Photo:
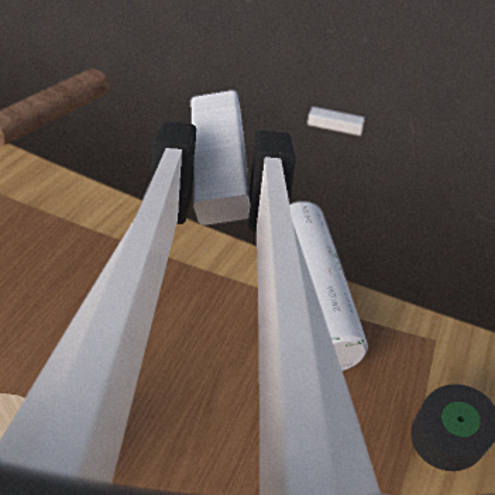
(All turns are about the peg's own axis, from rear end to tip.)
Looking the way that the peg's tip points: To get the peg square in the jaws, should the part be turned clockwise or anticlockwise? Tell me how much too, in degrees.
13° clockwise

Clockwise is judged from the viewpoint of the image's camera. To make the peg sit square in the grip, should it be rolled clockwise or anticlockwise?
Clockwise

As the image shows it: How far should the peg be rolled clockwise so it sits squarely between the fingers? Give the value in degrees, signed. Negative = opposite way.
13

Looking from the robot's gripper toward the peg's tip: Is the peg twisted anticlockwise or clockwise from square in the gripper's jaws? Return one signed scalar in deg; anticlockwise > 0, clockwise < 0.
13
